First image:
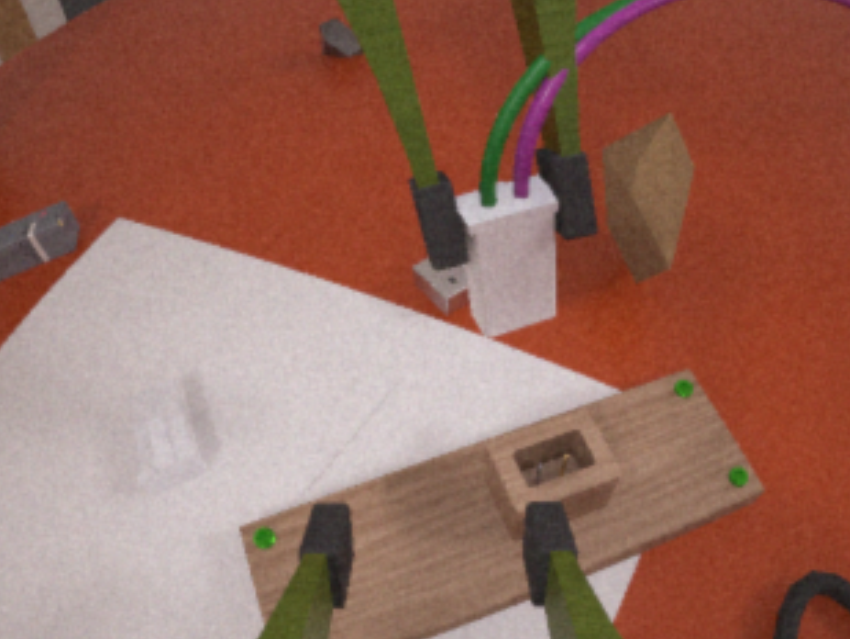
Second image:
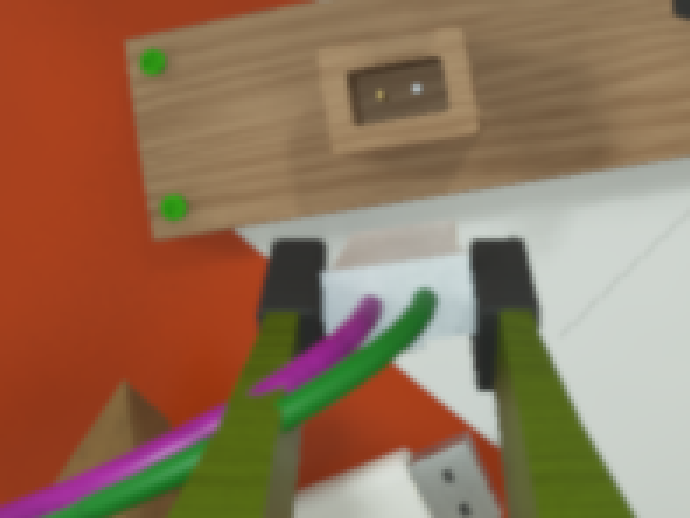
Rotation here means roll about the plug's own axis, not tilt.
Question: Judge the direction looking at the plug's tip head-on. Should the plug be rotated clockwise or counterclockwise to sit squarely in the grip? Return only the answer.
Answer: counterclockwise

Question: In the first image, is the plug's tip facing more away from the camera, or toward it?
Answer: away

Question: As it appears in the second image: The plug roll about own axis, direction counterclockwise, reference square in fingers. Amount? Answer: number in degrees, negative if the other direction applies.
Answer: 8
